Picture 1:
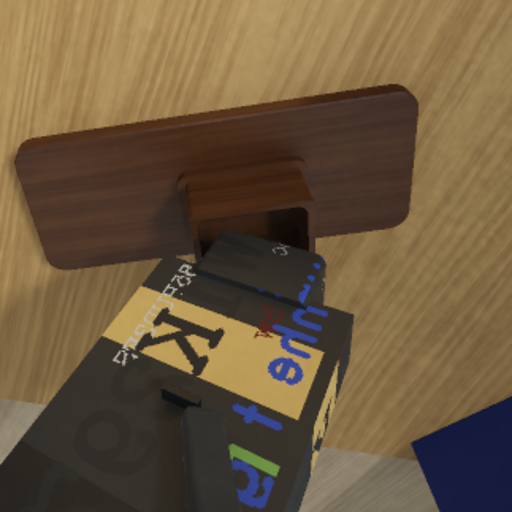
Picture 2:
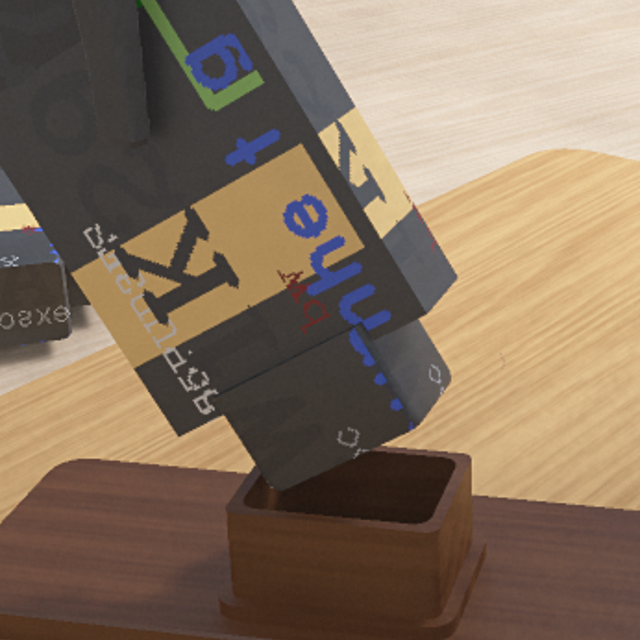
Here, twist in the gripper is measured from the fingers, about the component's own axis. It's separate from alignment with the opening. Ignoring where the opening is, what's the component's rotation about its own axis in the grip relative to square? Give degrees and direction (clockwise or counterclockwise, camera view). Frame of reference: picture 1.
19° counterclockwise
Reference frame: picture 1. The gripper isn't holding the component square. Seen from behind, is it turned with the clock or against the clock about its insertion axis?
It's turned against the clock.
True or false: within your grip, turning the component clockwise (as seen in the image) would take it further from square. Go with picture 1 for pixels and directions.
False
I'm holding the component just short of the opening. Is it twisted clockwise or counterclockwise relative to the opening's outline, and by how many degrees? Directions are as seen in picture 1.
Clockwise, 3 degrees.
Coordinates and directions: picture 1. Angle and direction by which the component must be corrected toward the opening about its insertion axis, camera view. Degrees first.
3° counterclockwise
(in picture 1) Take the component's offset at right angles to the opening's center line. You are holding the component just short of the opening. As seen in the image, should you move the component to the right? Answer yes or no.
No
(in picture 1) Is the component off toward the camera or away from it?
away
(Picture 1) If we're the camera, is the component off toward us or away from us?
away from us
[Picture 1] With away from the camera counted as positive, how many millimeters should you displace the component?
-1.5 mm
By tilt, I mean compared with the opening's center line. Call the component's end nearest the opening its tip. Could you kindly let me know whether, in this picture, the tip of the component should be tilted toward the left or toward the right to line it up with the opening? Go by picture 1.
The tip should be tilted toward the left.
